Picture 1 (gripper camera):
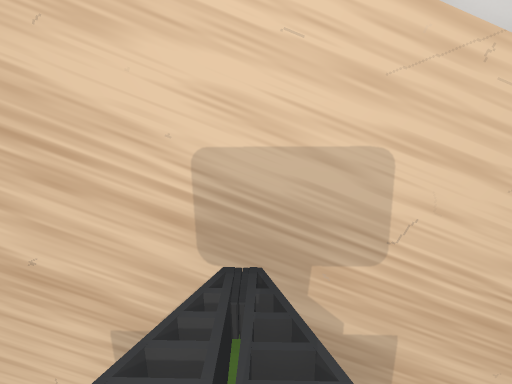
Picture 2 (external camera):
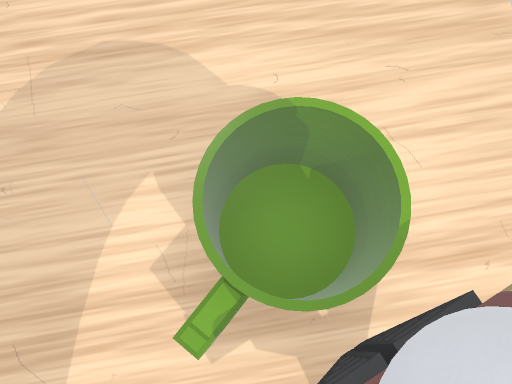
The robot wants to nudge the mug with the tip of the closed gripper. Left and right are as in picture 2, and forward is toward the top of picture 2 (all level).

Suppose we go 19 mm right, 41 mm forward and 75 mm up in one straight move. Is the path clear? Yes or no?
Yes
